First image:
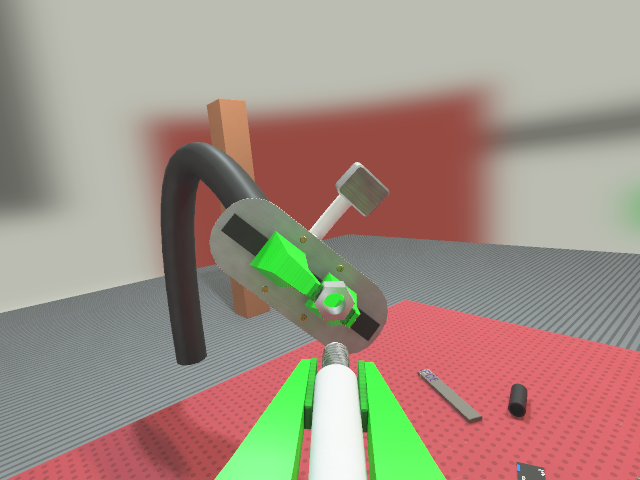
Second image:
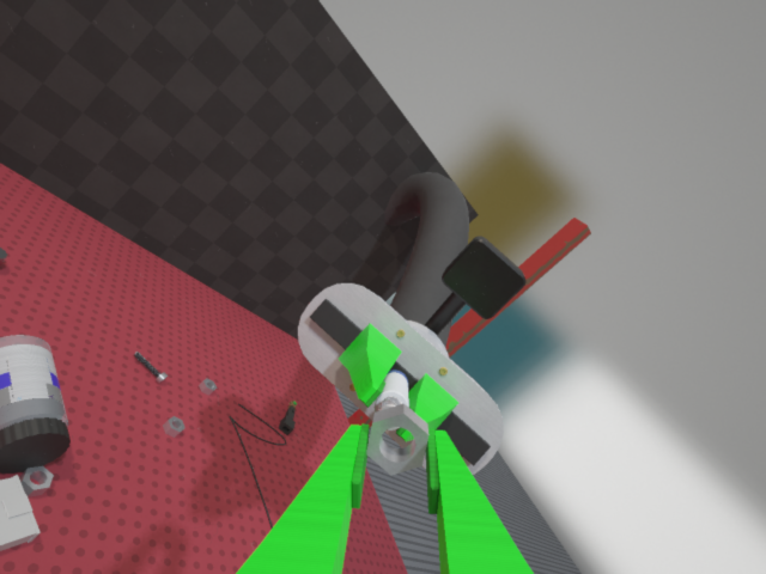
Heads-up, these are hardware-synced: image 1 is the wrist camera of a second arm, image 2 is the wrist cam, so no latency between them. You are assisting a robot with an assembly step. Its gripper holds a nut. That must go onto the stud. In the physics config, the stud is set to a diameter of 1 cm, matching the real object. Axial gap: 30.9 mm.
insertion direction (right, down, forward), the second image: [0.05, 0.03, 1.00]
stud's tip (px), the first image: (335, 353)
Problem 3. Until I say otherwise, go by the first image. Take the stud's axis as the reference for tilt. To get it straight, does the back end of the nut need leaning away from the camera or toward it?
Toward the camera
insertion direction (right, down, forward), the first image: [-0.04, 0.31, -0.95]
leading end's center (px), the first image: (334, 303)
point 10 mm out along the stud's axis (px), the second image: (389, 425)
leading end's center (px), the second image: (397, 432)
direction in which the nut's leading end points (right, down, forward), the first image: [0.04, 0.22, -0.98]
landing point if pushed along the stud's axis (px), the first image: (335, 342)
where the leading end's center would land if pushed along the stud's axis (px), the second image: (399, 408)
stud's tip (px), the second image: (390, 418)
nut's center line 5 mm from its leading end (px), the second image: (397, 439)
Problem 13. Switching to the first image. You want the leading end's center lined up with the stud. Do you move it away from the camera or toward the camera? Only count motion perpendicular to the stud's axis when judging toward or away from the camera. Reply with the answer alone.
away
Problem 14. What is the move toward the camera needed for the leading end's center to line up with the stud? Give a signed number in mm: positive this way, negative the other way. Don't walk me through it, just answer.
-4.8
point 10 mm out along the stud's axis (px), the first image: (335, 338)
